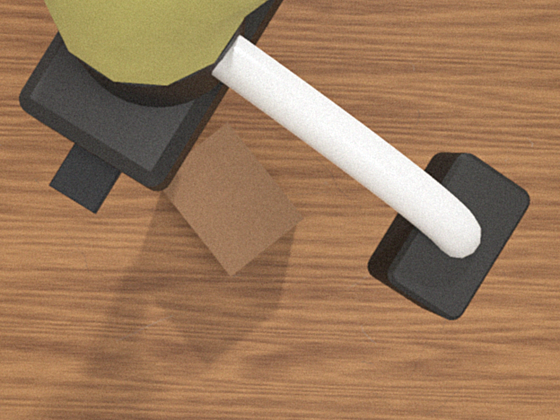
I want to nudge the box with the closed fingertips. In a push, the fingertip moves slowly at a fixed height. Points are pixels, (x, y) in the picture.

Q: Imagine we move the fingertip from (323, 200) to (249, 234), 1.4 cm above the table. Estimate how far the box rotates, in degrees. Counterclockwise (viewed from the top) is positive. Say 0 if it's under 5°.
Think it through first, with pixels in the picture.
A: In the picture, it goes mostly left.
The center of mass is at (229, 202).
The push's line passes below the center of mass.
Pushing left, below the center of mass, turns it clockwise.
Answer: -47
